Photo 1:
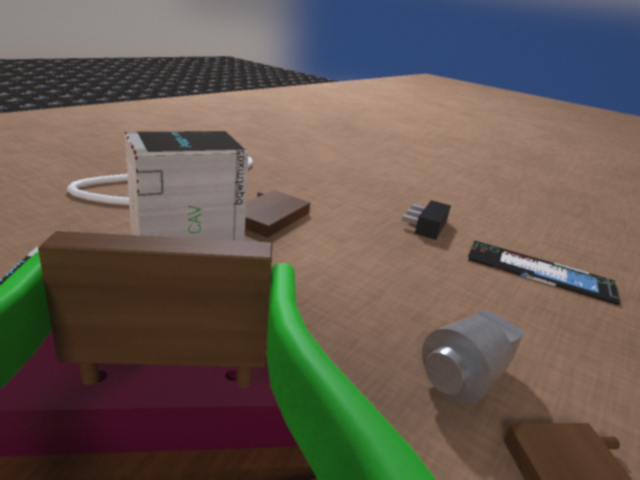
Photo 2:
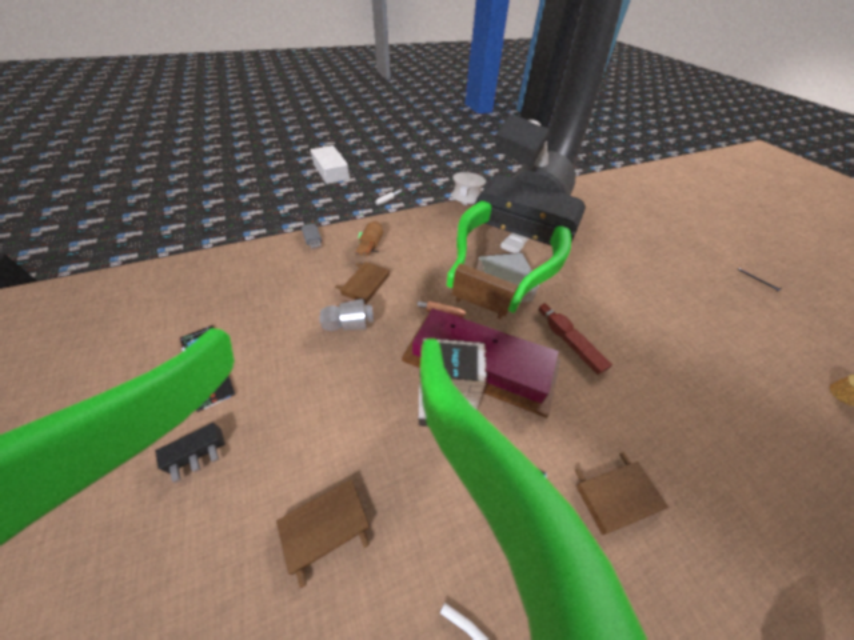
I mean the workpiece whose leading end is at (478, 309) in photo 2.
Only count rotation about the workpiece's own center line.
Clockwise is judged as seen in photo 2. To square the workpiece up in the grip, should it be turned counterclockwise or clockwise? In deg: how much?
0°

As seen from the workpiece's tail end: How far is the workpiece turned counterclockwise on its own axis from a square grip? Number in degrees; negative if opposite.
0
